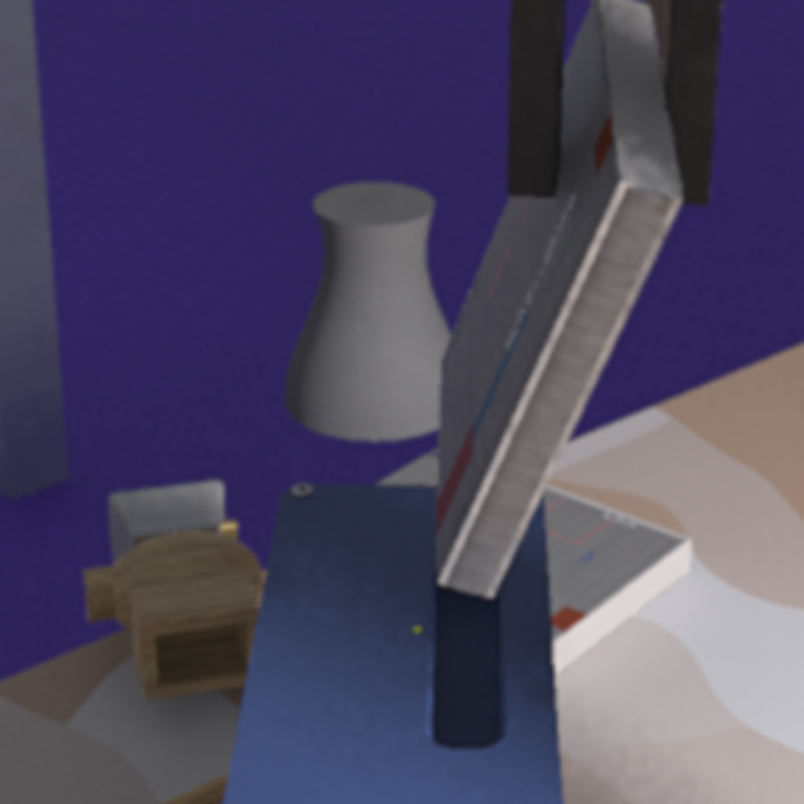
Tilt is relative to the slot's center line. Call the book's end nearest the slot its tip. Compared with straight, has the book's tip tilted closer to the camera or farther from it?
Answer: Farther from the camera.
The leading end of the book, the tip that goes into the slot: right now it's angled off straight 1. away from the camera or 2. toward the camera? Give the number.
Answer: 1
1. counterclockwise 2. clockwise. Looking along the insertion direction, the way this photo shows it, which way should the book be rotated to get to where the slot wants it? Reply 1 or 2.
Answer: 2
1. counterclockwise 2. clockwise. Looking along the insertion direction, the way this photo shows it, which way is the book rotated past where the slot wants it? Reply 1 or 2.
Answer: 1
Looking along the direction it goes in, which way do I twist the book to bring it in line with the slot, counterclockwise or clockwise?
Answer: Twist it 2° clockwise.
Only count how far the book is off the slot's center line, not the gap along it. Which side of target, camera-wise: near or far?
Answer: Far.
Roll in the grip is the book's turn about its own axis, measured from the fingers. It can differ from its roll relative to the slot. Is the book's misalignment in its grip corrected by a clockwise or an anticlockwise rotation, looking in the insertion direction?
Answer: Clockwise
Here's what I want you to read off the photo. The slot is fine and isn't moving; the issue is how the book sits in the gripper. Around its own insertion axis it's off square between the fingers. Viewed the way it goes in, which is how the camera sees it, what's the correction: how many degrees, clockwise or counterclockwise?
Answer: 6 degrees clockwise
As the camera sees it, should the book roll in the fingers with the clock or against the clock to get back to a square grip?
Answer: with the clock
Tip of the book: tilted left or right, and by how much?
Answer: Left by 19°
